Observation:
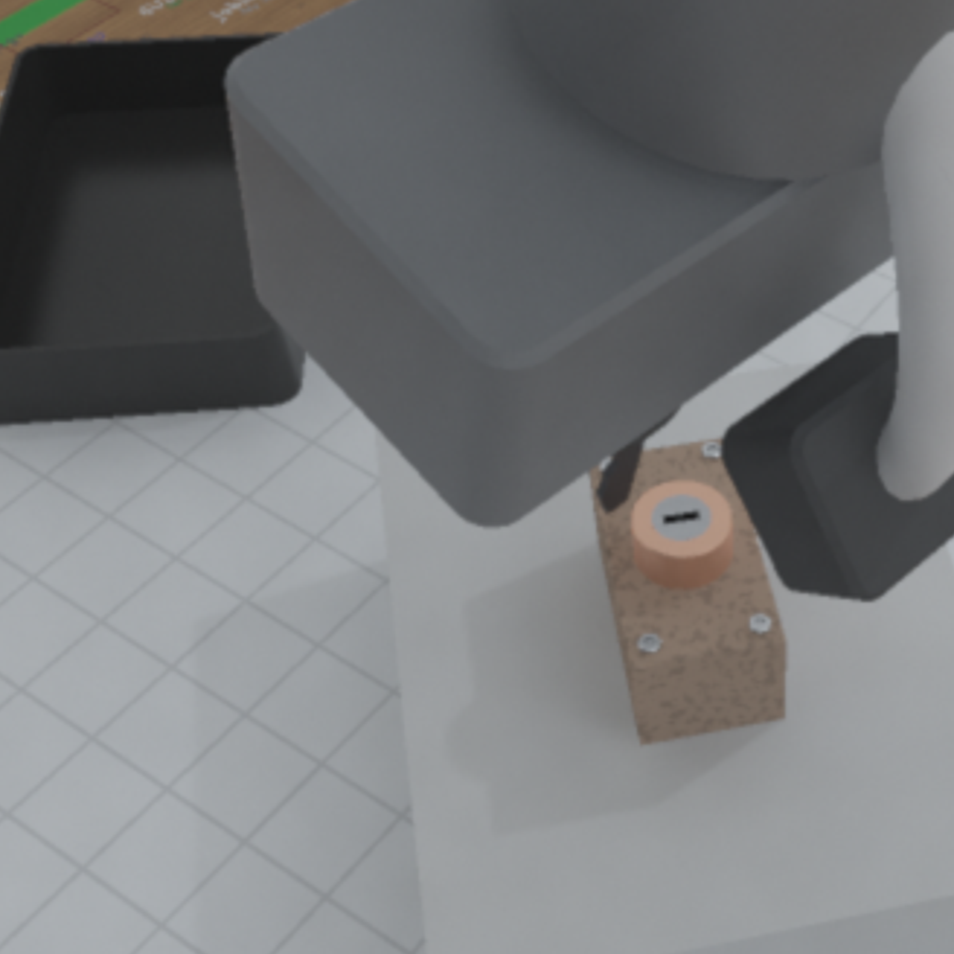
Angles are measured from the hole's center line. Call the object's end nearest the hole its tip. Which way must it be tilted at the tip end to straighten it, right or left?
right
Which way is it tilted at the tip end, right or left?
left
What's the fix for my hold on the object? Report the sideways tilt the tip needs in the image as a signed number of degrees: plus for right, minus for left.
11°
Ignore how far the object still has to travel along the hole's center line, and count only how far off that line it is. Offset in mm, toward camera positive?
5 mm
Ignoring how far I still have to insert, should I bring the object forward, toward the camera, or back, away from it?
I should bring it back.
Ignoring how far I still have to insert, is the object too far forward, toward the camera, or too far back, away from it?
It's too far forward.
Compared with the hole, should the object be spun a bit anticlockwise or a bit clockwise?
clockwise
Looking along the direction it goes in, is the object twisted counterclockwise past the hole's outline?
Yes.
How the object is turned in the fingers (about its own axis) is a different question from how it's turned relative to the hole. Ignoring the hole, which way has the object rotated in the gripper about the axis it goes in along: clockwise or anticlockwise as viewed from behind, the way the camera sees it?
clockwise
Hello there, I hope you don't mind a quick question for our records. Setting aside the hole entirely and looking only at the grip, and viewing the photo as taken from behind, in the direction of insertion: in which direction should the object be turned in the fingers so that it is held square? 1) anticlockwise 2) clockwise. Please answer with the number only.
1
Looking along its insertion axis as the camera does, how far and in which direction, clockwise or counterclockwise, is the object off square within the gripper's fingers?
It's 10° clockwise off square in the fingers.
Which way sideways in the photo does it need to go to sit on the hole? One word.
right
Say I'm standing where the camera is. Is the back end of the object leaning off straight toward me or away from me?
Toward
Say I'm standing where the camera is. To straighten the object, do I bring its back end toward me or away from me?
Away
